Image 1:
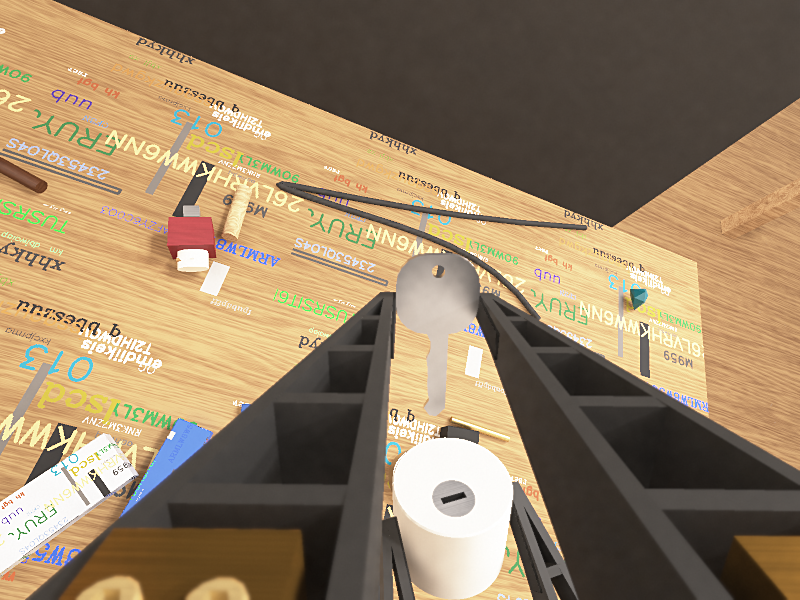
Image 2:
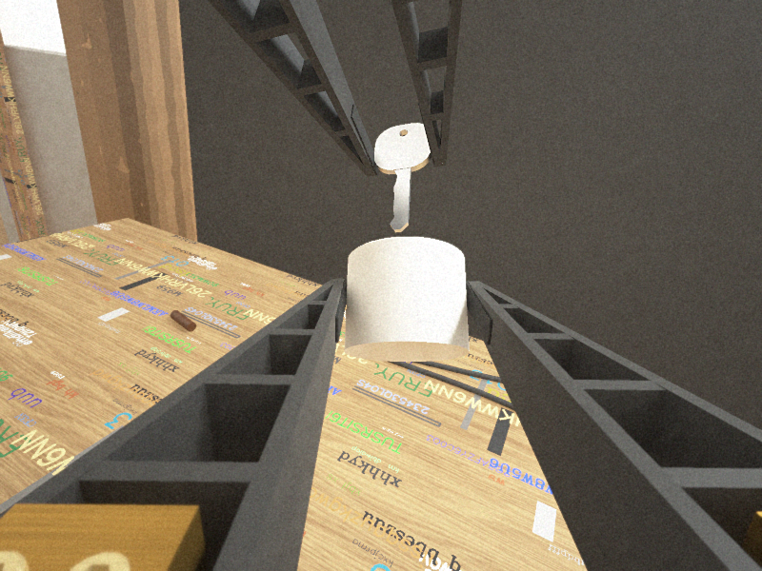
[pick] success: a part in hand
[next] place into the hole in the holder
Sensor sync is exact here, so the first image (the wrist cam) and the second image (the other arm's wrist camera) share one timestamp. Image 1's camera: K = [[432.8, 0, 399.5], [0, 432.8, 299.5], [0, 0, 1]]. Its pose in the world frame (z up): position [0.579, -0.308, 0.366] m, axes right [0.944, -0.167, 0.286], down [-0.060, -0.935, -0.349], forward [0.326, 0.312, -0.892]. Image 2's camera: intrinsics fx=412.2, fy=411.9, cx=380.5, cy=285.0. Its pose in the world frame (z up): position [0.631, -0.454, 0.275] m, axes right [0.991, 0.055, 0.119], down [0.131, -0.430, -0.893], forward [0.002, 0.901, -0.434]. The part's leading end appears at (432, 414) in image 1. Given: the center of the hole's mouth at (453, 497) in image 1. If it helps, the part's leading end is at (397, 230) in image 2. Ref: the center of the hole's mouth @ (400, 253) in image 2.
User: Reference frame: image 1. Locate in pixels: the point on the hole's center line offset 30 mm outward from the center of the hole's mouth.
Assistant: (457, 426)
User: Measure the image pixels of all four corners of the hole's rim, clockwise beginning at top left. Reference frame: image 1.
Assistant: (440, 498), (463, 491), (466, 497), (443, 504)
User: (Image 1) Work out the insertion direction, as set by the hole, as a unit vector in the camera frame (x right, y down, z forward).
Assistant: [0.02, 0.89, 0.45]
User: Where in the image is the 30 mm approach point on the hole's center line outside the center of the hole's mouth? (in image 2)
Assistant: (400, 174)
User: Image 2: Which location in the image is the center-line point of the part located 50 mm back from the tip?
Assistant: (404, 135)
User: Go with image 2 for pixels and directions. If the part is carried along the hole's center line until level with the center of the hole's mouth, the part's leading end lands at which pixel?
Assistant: (397, 273)
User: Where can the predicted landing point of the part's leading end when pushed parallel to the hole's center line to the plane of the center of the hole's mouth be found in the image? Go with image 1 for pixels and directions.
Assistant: (432, 452)
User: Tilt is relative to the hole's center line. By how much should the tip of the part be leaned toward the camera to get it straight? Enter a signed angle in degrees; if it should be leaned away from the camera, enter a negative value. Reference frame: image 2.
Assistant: -7°
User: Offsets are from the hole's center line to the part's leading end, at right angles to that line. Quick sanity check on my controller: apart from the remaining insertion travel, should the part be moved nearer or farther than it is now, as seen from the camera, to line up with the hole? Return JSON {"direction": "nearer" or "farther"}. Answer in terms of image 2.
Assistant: {"direction": "nearer"}
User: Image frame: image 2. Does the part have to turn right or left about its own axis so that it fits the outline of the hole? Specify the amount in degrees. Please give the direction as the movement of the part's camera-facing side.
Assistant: Right, 18°
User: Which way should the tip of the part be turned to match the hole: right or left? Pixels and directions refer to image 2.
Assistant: Right
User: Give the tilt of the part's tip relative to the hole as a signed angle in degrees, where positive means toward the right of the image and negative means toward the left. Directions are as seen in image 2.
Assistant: -3°
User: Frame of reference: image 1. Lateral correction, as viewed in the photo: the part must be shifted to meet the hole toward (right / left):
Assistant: Right
